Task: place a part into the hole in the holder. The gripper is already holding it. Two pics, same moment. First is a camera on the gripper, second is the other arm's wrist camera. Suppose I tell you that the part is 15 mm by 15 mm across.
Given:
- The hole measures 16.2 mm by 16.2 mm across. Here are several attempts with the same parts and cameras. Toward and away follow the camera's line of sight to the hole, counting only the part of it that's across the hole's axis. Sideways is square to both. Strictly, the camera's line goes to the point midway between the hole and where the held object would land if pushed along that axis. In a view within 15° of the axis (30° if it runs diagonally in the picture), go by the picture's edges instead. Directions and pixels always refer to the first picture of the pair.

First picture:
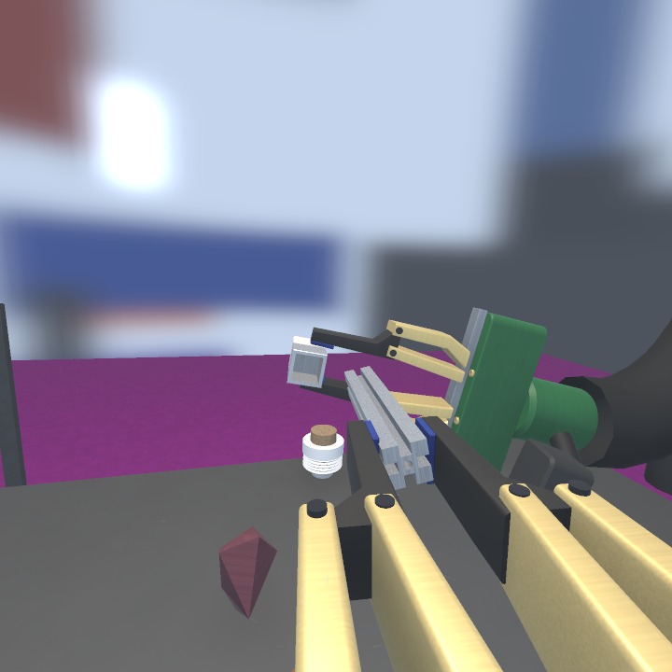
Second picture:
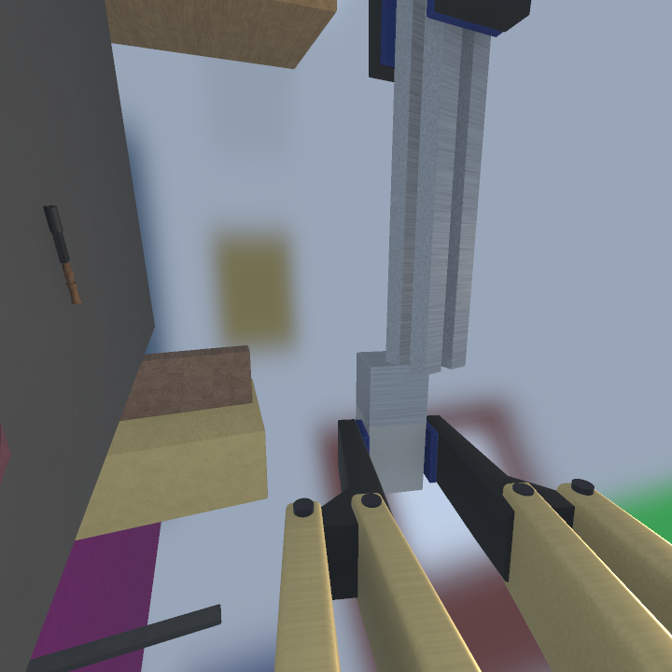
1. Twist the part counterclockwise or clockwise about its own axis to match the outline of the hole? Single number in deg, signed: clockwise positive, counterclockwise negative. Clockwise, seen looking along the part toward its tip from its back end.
+23
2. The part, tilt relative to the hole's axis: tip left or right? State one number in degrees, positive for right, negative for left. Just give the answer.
0
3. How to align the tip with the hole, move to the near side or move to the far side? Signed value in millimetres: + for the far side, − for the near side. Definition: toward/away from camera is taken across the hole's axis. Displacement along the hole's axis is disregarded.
-15.5
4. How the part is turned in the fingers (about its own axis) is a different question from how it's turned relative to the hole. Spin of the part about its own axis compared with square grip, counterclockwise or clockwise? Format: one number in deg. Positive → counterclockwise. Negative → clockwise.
+11
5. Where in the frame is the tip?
(359, 381)
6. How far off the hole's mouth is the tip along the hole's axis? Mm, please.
6.6 mm

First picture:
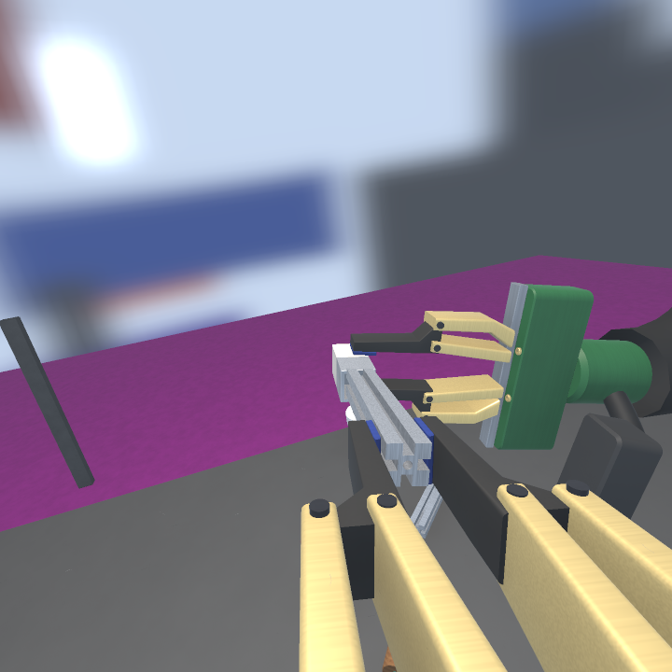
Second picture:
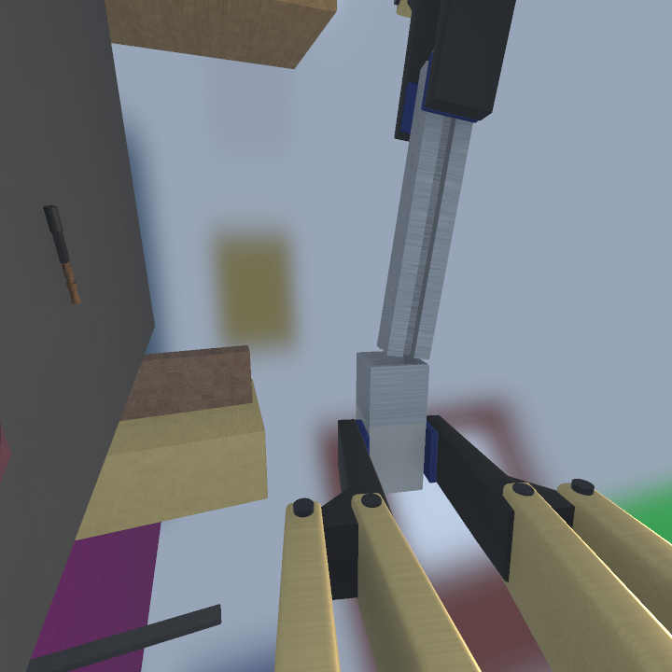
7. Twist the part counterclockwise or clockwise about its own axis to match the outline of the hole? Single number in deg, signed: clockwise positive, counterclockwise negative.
-3
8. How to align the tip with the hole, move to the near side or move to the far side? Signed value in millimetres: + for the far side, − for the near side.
+3.6
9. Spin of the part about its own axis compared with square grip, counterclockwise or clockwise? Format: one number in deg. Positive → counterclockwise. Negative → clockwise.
-3
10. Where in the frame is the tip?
(359, 381)
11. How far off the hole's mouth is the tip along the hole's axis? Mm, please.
1.8 mm

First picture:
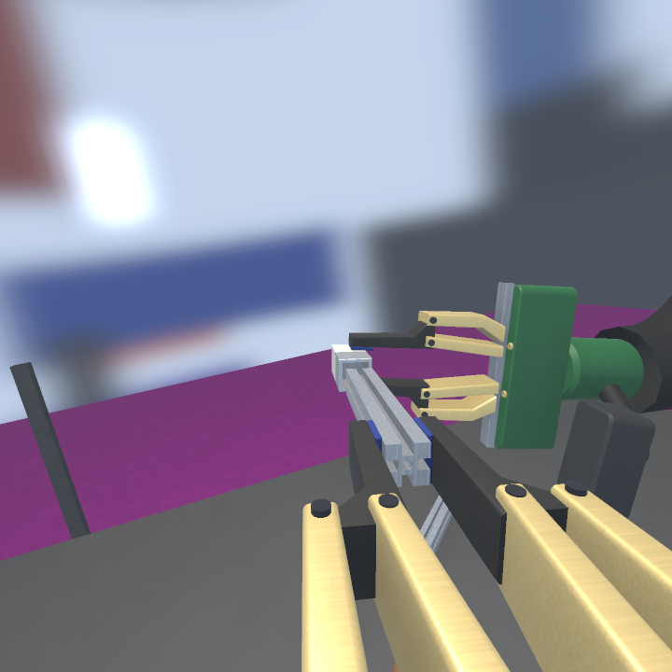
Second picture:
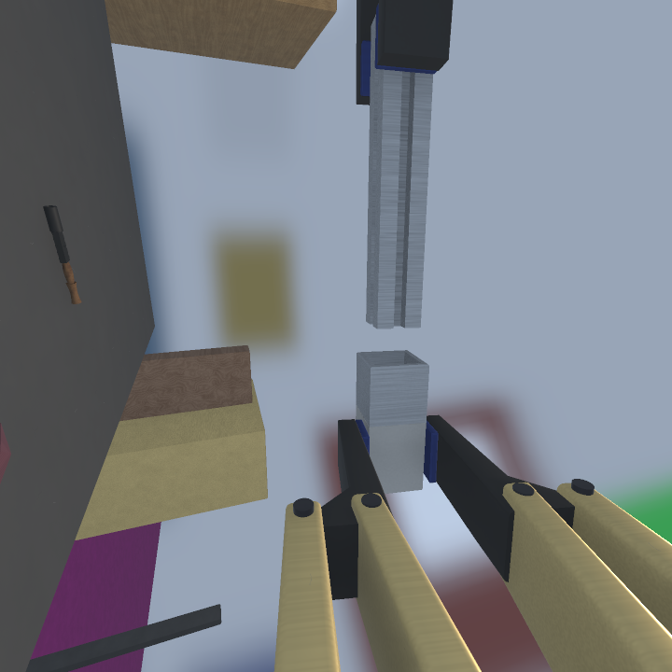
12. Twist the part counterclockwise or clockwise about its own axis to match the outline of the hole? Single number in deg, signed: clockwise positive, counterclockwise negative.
0
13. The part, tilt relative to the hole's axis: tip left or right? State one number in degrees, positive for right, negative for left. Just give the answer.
0
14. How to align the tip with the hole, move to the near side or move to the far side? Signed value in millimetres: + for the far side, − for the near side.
0.0
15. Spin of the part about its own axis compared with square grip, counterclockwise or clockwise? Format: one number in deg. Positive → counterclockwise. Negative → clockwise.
0
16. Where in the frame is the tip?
(358, 380)
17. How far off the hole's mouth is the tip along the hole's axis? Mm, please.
12.1 mm

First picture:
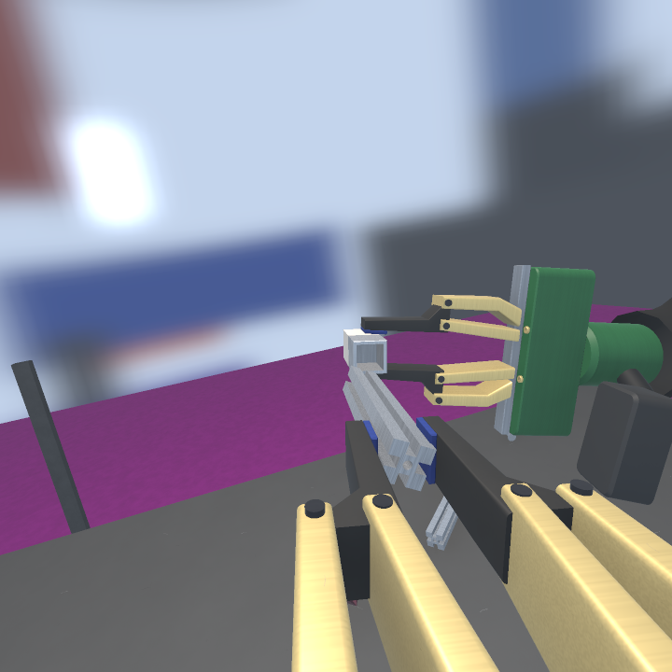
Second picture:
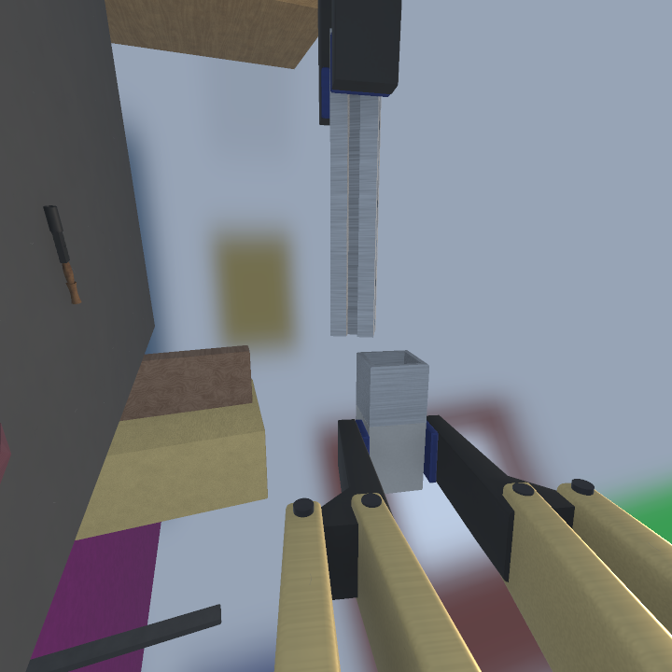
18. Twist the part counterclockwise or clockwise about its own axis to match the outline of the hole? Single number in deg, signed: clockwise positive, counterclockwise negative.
-19
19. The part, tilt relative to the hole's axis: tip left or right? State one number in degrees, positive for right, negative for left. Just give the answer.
0
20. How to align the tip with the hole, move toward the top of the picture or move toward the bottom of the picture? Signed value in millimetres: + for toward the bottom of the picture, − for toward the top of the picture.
-11.9
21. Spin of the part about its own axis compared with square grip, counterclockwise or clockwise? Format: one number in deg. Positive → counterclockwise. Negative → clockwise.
-19
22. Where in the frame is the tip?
(358, 381)
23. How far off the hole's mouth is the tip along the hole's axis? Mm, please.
7.9 mm

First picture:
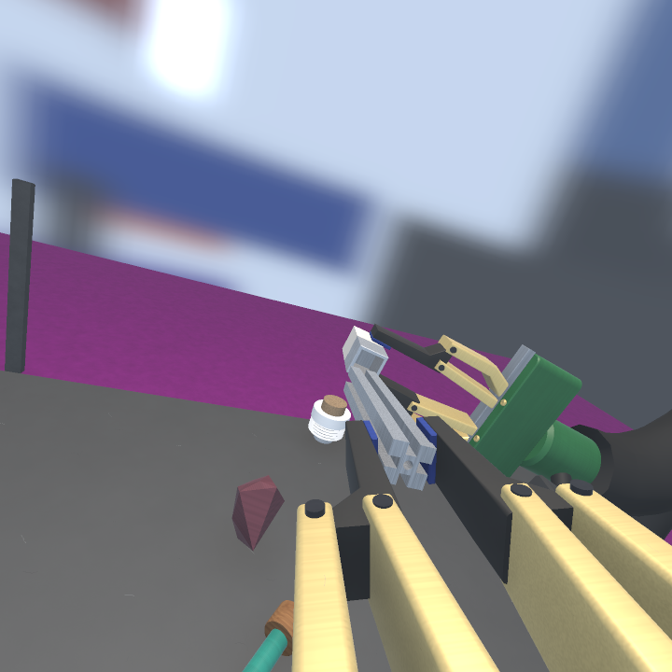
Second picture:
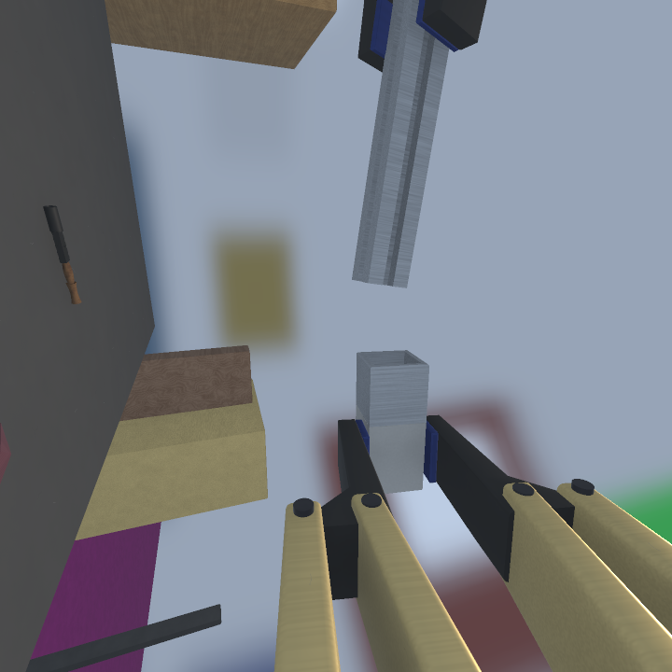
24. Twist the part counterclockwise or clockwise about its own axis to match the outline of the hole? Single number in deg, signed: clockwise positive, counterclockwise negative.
+9
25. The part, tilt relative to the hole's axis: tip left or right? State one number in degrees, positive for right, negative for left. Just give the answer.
-6
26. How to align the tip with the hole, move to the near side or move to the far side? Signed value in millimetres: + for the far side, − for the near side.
+2.6
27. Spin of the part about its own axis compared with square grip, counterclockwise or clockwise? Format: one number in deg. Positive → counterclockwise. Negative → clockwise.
-17
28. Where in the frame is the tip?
(359, 381)
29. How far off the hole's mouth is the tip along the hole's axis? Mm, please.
25.8 mm
